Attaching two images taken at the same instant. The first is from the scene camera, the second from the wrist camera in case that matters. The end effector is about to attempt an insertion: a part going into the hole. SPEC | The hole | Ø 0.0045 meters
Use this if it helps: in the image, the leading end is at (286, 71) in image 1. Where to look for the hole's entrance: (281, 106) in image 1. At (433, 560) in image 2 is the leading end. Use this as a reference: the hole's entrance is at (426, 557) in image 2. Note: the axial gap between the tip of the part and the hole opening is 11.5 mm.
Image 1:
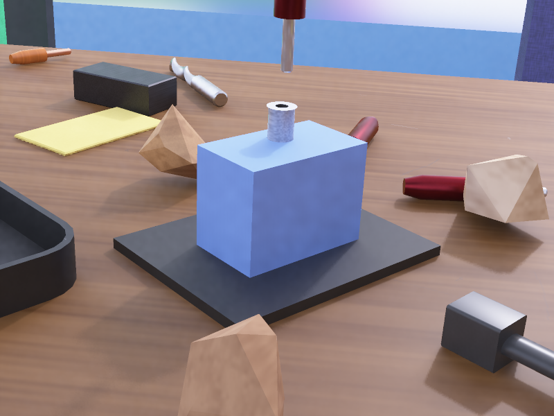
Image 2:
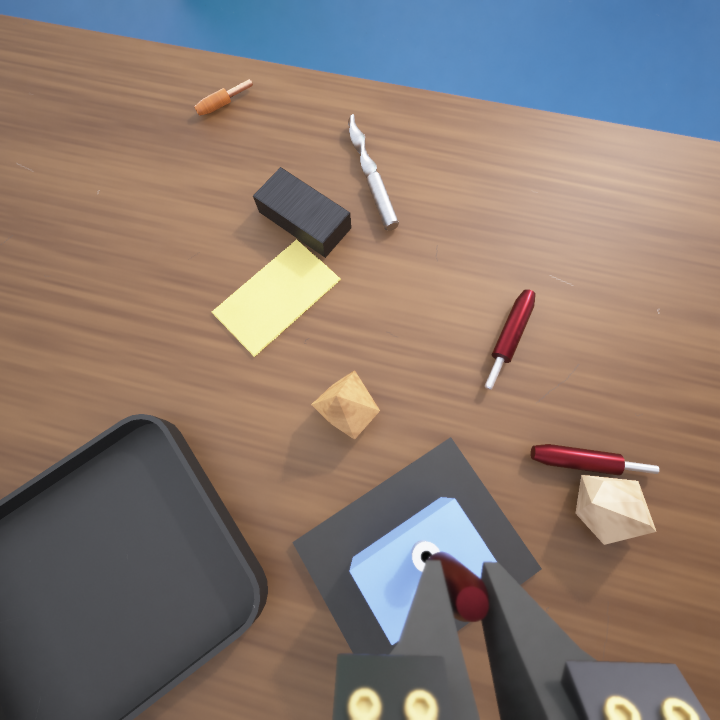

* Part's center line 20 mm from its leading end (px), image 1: (289, 10)
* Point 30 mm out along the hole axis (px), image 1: (286, 15)
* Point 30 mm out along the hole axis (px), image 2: (438, 571)
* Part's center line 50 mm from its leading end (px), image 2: (464, 594)
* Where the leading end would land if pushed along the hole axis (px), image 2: (429, 555)
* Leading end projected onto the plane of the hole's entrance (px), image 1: (284, 105)

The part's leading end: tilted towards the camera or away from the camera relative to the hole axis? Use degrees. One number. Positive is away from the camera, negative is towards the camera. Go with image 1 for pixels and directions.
0

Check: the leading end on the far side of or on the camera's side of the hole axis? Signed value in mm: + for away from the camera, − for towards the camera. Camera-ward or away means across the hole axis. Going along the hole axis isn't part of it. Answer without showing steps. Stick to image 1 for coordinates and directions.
1

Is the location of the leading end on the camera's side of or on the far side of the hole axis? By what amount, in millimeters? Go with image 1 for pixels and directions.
Far side, 1 mm
